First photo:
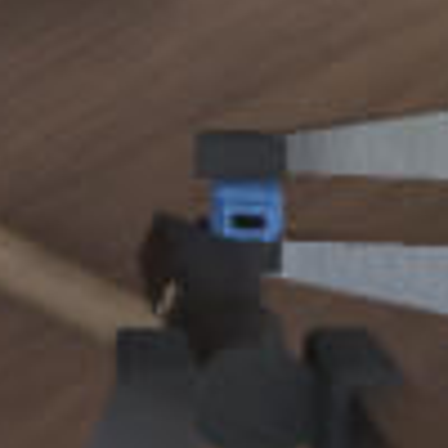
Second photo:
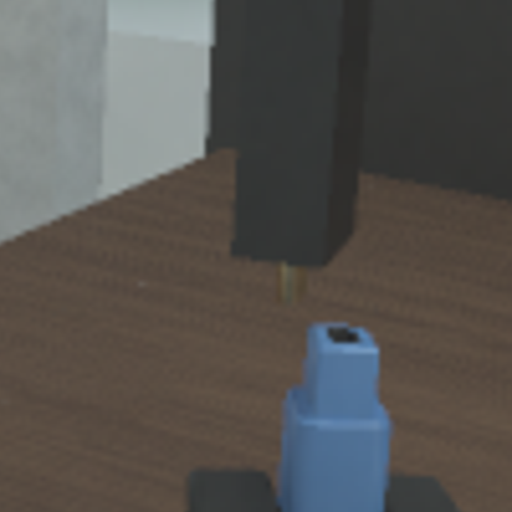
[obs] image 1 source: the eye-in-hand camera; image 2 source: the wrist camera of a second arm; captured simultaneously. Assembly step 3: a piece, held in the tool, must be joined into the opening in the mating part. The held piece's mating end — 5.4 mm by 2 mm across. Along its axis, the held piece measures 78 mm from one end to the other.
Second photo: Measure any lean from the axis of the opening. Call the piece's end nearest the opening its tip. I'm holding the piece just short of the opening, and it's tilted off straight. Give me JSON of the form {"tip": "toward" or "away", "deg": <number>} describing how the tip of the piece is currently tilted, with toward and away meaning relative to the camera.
{"tip": "away", "deg": 7}

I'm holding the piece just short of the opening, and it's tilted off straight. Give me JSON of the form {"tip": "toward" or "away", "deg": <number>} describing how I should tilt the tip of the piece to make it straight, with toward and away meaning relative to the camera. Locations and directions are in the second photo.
{"tip": "toward", "deg": 7}

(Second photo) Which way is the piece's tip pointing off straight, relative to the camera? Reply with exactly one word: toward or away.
away

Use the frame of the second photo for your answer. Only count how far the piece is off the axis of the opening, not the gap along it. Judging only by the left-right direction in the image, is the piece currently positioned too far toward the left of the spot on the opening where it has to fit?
Yes

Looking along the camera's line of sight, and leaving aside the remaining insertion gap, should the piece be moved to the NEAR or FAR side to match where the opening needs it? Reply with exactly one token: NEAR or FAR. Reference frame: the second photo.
NEAR

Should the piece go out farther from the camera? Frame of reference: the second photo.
No
